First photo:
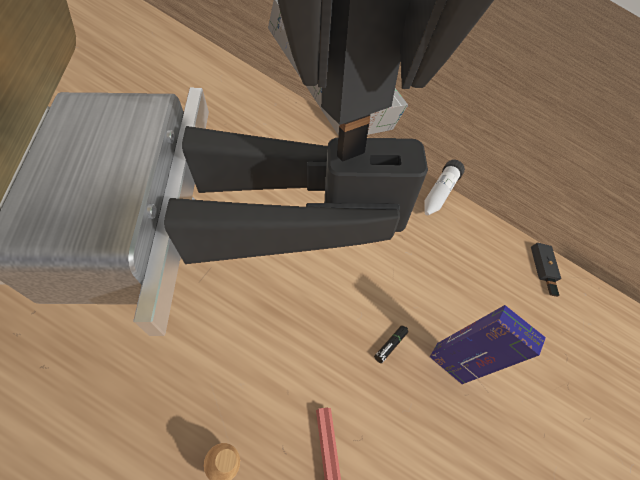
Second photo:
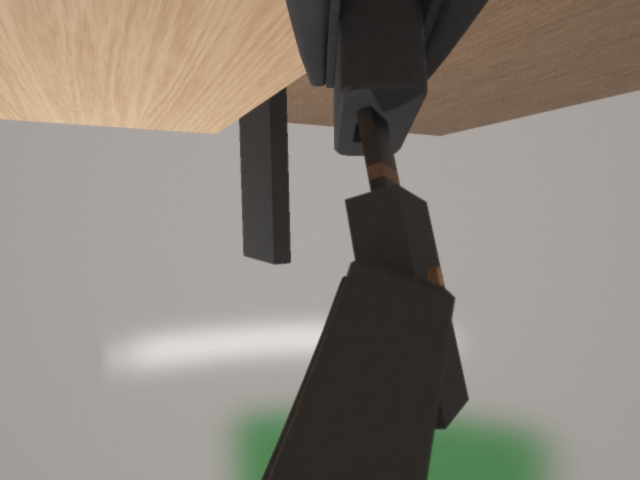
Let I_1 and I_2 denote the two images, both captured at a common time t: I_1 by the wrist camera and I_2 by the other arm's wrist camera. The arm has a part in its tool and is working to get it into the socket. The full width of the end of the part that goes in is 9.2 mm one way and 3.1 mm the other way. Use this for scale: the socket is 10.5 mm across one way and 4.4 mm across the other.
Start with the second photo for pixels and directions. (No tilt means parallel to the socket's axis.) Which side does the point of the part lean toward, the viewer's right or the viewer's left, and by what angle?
The viewer's left, 8°
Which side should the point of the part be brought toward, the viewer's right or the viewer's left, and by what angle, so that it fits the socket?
The viewer's right, 8°
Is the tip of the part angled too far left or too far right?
Too far left
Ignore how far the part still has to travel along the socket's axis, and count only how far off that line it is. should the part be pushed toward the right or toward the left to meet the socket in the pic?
toward the left
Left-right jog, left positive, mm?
1.9 mm
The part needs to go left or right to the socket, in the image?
Left
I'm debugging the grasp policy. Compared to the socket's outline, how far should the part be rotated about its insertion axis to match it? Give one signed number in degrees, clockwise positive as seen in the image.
31°
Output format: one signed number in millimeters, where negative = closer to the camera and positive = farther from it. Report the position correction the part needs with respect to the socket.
11.6
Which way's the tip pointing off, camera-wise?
Toward the camera.
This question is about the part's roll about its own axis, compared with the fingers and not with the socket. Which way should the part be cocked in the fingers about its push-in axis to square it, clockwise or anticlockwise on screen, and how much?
clockwise, 31°
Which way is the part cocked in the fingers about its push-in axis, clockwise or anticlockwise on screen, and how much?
anticlockwise, 31°
